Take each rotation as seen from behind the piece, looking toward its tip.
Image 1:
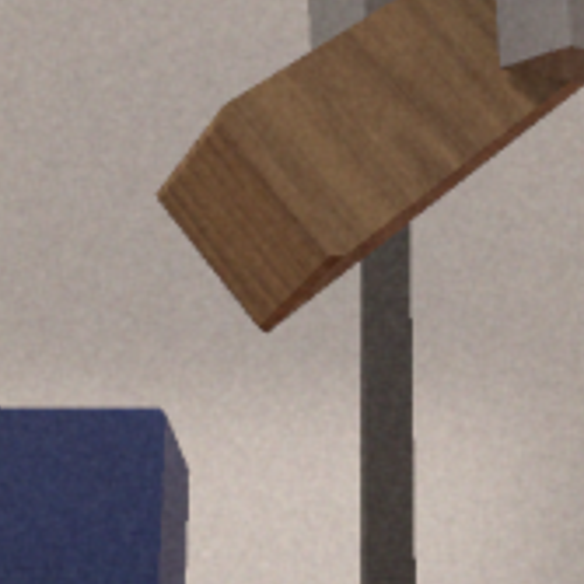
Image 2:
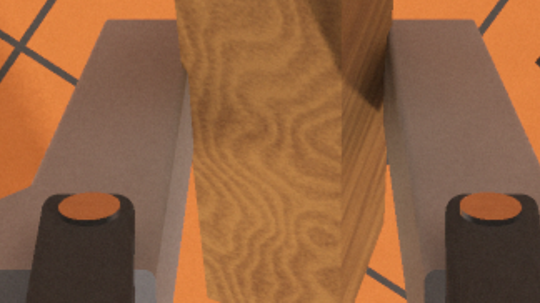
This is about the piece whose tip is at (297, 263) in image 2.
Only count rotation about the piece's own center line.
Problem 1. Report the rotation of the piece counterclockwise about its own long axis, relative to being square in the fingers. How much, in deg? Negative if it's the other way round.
-20
